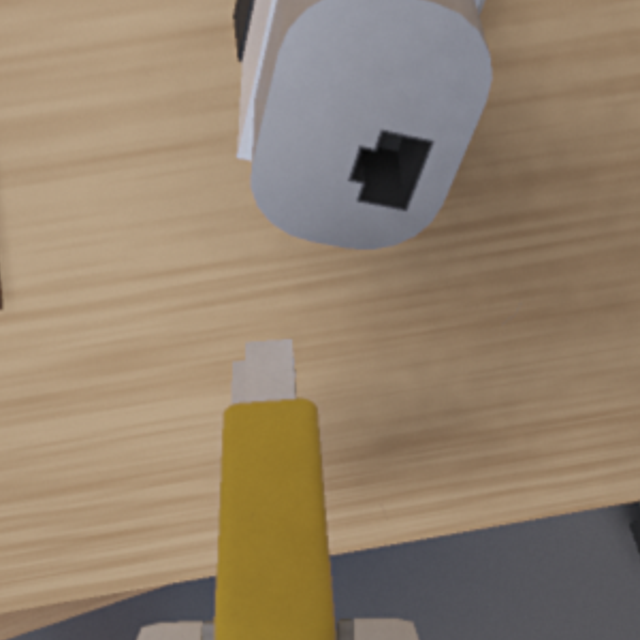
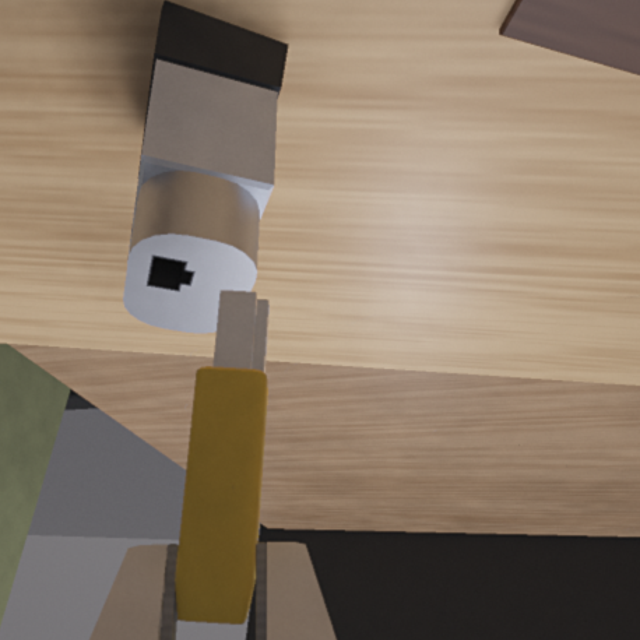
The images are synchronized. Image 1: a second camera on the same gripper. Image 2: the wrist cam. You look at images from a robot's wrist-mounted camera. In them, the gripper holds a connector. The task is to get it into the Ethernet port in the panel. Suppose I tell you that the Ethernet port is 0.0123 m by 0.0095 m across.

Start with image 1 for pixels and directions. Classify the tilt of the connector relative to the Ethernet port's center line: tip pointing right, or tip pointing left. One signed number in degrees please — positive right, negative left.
-2
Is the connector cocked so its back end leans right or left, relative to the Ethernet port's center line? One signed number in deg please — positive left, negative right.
-2
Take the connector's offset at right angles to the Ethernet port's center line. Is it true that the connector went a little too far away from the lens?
Yes
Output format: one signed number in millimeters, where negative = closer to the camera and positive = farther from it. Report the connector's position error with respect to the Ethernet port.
20.1
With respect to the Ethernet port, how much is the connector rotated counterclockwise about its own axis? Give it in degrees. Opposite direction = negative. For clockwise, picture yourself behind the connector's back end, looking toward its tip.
+16
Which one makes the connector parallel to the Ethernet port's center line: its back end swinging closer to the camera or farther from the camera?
Farther
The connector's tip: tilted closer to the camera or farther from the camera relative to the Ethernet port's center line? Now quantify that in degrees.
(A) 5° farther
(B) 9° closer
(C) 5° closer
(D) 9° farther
D
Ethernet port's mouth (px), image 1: [394, 171]
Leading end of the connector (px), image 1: [272, 371]
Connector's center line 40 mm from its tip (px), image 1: [277, 589]
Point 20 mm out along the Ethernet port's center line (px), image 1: [406, 263]
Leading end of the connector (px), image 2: [240, 302]
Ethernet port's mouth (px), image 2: [166, 274]
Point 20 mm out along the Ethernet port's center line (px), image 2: [157, 350]
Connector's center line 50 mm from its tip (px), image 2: [217, 580]
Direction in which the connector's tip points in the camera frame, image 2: [0.06, -0.96, 0.27]
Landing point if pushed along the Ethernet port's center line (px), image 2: [245, 219]
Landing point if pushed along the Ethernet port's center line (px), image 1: [273, 279]
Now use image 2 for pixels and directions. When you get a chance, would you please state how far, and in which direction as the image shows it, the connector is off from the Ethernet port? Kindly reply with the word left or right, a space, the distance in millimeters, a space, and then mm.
right 15.7 mm
